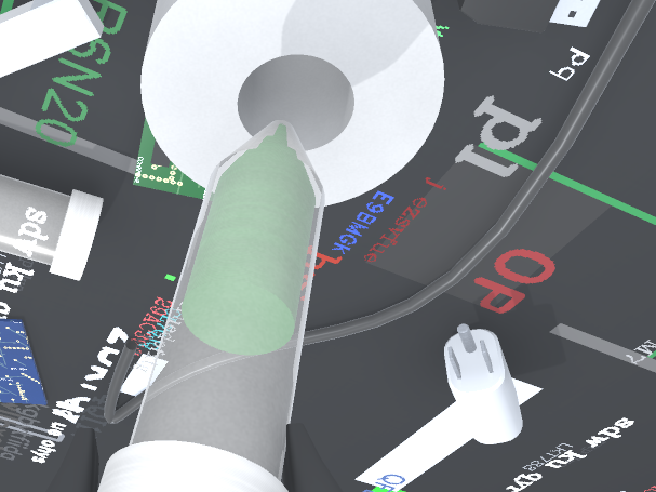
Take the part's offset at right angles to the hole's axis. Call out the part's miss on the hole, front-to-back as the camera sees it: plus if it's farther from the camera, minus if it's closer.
+3.7 mm

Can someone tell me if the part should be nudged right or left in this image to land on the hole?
It should be nudged right.

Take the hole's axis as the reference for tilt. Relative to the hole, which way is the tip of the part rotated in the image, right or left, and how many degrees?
Right, 7.1 degrees
